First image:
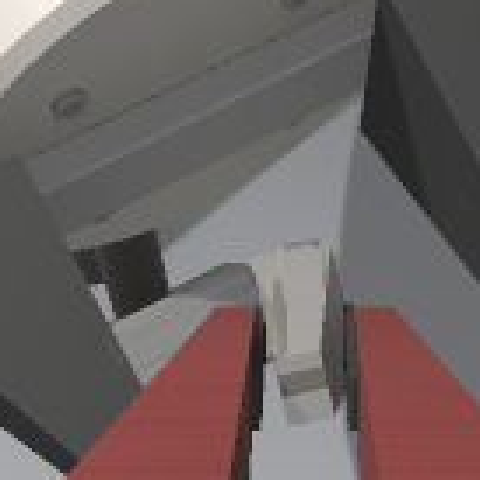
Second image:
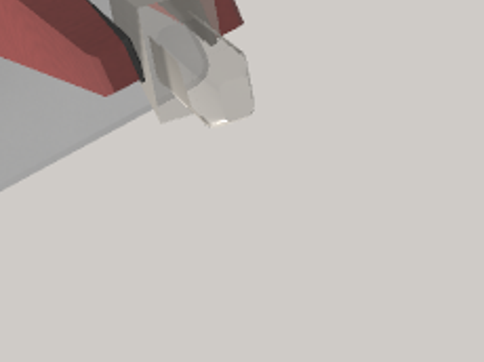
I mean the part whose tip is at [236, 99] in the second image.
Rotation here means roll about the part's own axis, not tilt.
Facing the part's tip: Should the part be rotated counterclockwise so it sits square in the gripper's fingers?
Yes
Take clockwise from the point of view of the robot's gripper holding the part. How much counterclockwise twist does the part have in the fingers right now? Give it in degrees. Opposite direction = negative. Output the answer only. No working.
12
